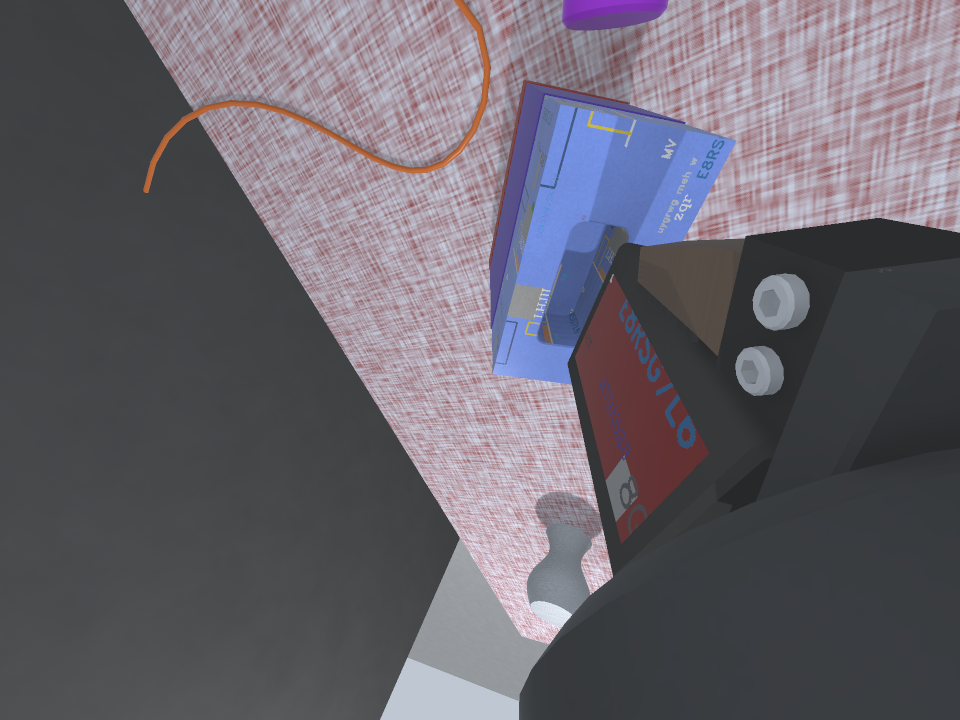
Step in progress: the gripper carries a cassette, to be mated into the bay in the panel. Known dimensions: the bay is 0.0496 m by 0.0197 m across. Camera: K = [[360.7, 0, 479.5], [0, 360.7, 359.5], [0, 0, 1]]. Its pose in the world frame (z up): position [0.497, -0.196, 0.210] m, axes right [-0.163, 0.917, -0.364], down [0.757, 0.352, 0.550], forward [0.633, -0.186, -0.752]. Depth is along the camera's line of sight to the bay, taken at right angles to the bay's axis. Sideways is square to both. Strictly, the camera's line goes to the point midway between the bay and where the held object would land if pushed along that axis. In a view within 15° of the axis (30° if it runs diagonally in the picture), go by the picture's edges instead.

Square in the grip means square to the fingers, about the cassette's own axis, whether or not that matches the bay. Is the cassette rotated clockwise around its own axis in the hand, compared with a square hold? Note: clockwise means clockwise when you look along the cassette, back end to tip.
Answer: yes
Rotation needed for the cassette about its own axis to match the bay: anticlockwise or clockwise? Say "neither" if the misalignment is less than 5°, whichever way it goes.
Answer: neither
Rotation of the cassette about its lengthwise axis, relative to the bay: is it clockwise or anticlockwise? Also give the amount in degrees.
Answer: clockwise, 1°
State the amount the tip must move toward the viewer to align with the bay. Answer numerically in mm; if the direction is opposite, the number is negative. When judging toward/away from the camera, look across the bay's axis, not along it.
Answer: -0.7
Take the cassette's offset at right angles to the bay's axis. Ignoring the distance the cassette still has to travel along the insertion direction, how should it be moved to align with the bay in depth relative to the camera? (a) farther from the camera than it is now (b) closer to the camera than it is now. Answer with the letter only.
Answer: a
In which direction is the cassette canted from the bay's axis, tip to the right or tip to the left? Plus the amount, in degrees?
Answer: right, 1°
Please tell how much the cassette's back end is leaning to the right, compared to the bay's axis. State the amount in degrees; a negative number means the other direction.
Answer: -1
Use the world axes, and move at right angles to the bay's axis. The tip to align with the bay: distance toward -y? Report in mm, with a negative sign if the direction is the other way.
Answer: 4.7
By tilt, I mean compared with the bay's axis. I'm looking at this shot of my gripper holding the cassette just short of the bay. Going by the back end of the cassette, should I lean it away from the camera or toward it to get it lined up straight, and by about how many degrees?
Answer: Away from the camera, 2°
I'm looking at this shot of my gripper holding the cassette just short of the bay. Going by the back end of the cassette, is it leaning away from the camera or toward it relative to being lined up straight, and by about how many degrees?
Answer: Toward the camera, 2°
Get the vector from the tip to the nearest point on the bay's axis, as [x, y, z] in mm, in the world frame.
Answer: [5.0, -4.7, 1.8]
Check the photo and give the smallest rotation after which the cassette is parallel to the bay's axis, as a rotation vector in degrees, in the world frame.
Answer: [-2, 1, 0]
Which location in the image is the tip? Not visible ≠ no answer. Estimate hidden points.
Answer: (613, 314)
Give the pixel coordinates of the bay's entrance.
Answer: (579, 292)
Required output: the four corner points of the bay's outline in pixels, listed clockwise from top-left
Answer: (575, 219), (633, 229), (581, 348), (535, 341)
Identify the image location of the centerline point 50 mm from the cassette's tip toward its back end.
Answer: (671, 443)
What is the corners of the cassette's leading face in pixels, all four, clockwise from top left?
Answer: (623, 244), (668, 254), (605, 369), (569, 363)
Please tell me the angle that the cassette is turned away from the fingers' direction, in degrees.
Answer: 8°
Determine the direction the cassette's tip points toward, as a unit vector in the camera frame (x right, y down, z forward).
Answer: [0.05, -0.63, 0.78]
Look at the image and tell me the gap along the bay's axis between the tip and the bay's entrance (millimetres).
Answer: 21.6 mm
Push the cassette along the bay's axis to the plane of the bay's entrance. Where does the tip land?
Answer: (597, 282)
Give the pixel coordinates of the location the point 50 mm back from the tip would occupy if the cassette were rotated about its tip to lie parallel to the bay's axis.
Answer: (678, 446)
